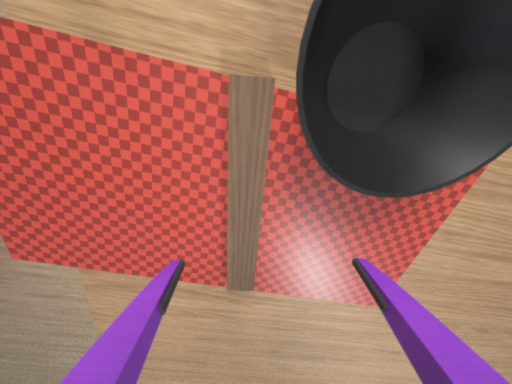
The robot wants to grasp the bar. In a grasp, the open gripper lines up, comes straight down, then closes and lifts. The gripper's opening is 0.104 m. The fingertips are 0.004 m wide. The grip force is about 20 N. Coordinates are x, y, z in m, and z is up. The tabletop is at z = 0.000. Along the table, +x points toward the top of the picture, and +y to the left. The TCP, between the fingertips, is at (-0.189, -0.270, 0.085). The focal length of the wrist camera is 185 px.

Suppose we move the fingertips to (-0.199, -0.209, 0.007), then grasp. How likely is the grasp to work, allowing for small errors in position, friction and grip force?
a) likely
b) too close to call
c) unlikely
c

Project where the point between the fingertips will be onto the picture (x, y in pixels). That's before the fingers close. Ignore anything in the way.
(203, 211)

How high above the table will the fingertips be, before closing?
0.007 m

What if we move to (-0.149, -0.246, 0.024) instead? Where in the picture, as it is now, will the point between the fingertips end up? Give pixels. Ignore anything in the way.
(236, 168)

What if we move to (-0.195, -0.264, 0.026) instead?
(257, 217)

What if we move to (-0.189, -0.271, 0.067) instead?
(269, 242)
